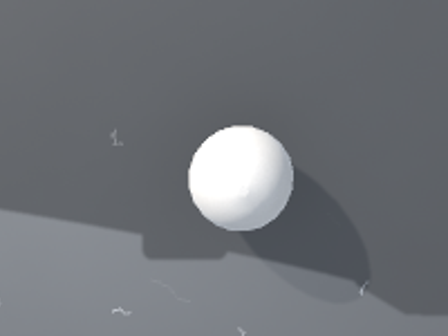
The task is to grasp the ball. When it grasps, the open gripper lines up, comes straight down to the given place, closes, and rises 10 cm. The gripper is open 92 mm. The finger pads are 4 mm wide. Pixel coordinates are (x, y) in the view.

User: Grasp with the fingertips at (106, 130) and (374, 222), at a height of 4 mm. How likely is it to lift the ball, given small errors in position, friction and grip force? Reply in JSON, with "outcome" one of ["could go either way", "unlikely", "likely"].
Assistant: {"outcome": "likely"}
